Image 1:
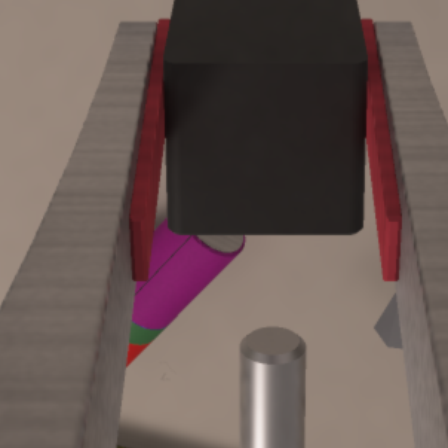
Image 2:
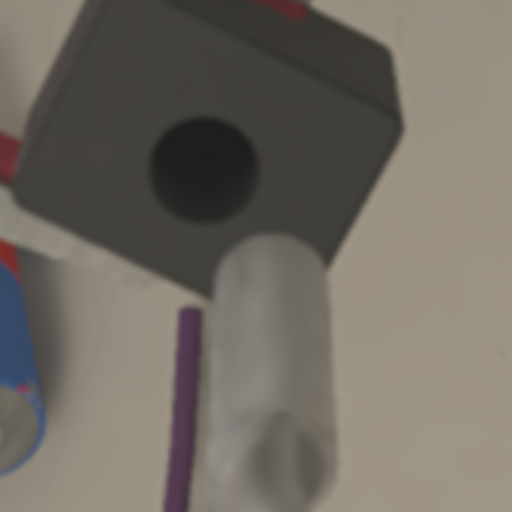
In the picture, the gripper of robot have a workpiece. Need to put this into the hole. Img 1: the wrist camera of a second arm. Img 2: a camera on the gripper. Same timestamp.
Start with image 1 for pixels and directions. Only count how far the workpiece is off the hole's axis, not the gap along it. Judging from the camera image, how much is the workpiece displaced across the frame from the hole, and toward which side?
1.6 mm toward the right
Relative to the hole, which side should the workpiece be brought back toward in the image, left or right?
Left
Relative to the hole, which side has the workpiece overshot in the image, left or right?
Right
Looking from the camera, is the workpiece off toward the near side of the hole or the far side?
Far side
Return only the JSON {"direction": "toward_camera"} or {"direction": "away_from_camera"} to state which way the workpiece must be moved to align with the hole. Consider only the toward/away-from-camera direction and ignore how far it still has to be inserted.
{"direction": "toward_camera"}
